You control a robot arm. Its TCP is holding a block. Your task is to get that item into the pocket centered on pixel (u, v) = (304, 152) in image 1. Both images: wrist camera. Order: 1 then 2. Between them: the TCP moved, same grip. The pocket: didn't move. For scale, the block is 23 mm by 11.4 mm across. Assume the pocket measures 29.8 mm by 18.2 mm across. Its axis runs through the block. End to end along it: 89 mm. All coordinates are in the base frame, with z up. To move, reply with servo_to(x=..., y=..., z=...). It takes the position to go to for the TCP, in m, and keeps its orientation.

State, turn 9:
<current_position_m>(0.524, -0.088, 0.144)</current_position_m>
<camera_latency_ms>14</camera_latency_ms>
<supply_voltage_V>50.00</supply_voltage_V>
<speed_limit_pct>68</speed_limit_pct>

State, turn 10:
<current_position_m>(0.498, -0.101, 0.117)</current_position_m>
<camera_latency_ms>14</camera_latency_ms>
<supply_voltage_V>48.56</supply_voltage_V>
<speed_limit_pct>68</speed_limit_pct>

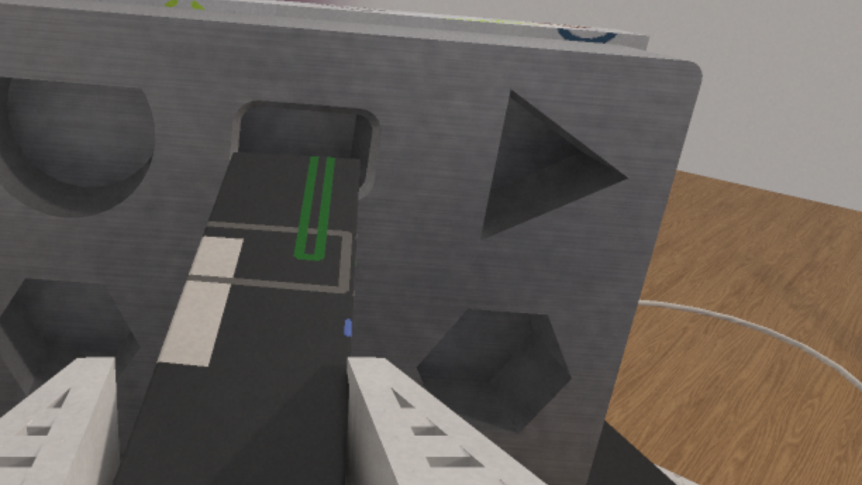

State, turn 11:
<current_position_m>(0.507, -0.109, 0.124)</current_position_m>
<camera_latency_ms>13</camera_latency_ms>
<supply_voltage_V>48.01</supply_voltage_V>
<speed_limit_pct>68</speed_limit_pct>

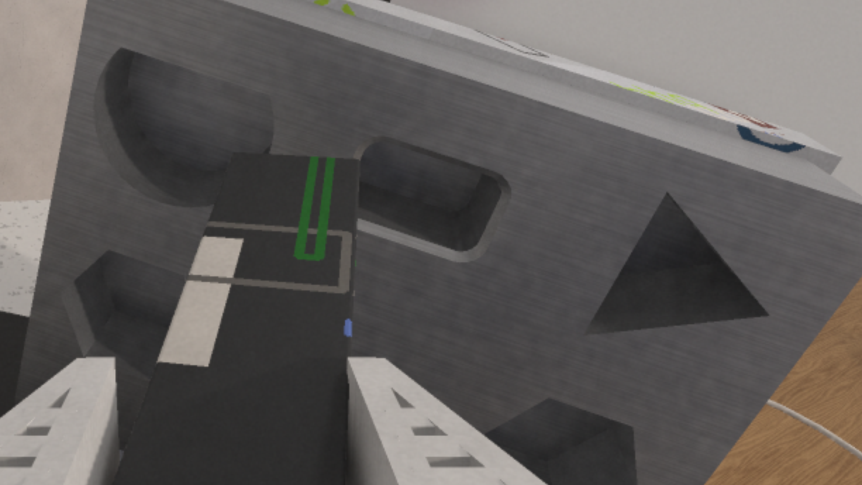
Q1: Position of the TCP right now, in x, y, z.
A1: (0.507, -0.109, 0.124)

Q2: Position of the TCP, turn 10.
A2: (0.498, -0.101, 0.117)
